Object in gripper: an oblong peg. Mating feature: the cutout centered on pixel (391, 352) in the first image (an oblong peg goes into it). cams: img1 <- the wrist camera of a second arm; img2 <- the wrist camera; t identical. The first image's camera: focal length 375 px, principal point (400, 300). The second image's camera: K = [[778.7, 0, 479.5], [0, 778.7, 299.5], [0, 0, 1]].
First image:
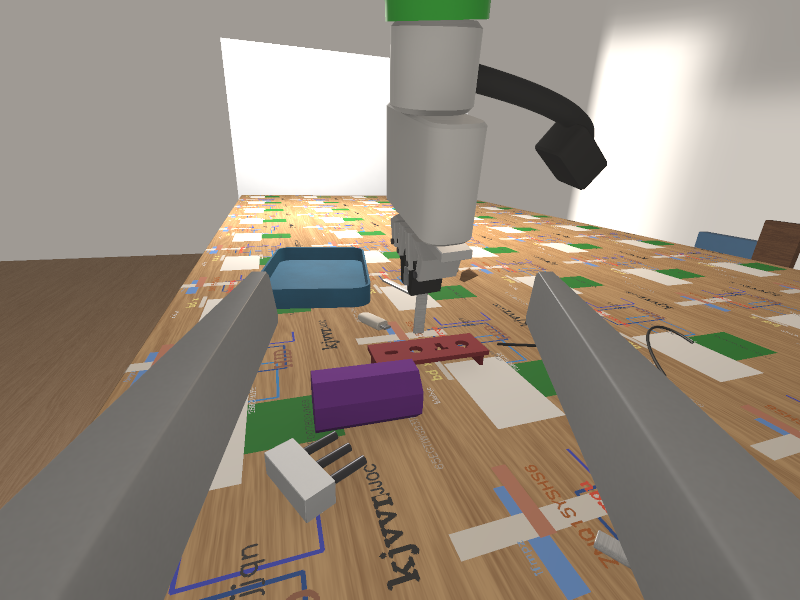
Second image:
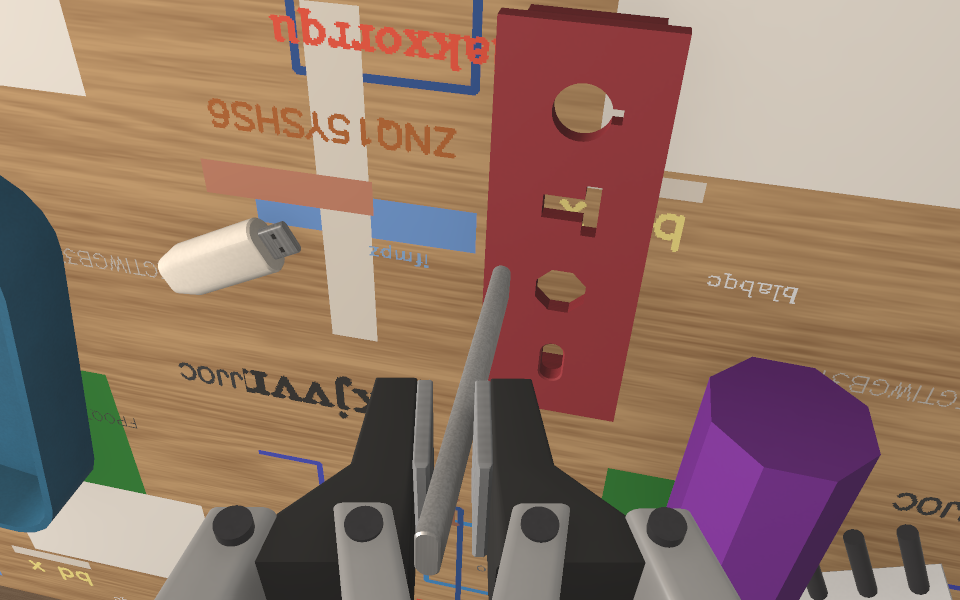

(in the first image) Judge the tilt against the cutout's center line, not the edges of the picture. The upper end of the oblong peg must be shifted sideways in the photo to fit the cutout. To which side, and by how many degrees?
Left, 2.3°
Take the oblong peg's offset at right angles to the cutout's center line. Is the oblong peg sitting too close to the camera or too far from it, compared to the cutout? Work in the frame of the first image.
Too far
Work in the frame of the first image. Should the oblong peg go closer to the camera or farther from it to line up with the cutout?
Closer
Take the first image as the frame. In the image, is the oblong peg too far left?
No
